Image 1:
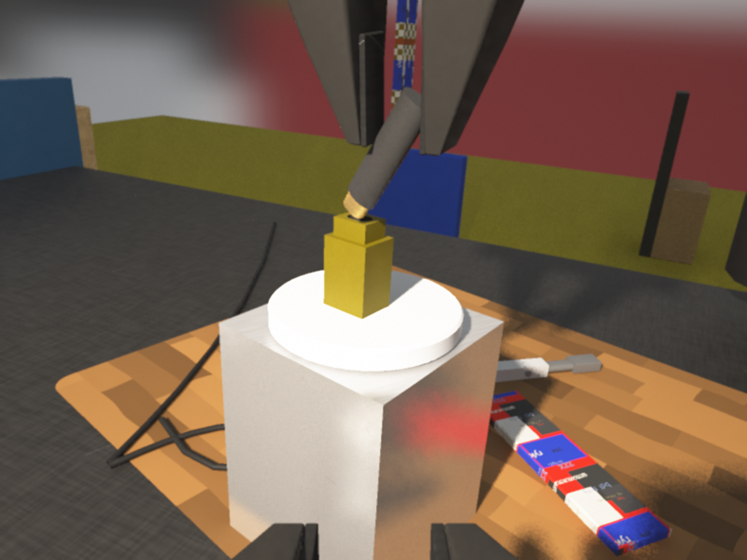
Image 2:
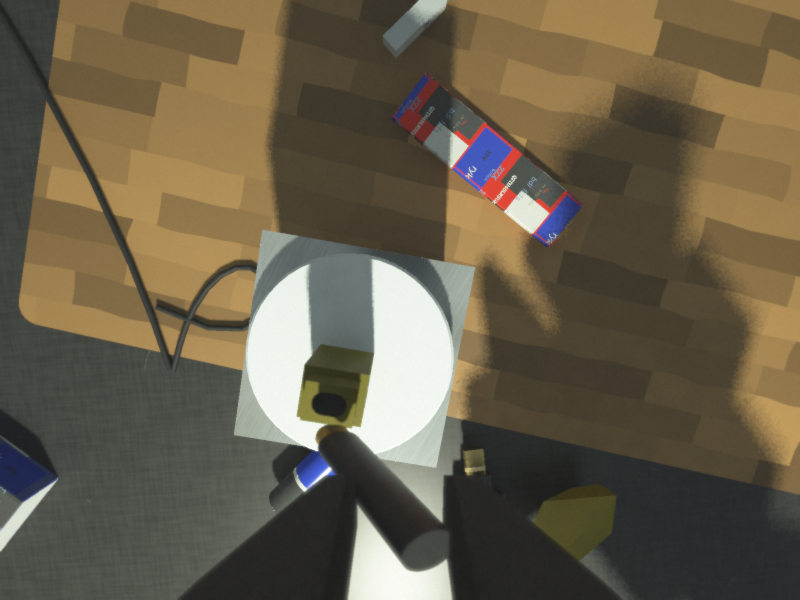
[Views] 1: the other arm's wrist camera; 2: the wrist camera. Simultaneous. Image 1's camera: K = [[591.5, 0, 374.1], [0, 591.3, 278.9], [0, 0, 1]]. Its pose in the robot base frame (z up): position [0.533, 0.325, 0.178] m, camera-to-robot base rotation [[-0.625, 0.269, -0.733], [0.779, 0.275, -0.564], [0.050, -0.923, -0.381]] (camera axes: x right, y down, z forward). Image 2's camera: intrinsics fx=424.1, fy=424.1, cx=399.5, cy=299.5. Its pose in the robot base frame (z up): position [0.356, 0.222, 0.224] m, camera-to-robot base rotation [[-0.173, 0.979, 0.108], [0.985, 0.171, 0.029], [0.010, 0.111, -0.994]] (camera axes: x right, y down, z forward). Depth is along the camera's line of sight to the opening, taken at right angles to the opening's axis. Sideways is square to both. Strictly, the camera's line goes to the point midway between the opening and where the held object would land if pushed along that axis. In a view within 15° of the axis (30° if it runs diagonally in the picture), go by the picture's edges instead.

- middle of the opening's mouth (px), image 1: (359, 217)
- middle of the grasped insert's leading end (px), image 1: (353, 209)
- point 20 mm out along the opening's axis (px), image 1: (362, 153)
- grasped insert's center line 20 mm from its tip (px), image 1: (384, 158)
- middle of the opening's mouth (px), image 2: (329, 404)
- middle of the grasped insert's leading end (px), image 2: (330, 434)
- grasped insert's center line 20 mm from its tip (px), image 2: (370, 481)
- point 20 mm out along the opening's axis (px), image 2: (313, 441)
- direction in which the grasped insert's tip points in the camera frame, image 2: [-0.52, -0.19, 0.83]
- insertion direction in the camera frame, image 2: [-0.01, -0.11, 0.99]
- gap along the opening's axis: 4 mm
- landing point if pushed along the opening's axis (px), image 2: (333, 427)
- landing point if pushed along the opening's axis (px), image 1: (353, 222)
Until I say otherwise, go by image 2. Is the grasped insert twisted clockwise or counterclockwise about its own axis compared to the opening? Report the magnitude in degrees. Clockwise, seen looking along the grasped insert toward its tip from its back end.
clockwise, 5°
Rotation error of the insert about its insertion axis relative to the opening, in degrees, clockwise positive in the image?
+5
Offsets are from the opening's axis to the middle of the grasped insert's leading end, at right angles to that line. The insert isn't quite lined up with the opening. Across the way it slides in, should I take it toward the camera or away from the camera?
toward
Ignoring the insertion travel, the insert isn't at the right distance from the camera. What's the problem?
It's too far from the camera.
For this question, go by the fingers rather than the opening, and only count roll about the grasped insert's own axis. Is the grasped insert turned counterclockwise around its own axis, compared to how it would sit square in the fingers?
no
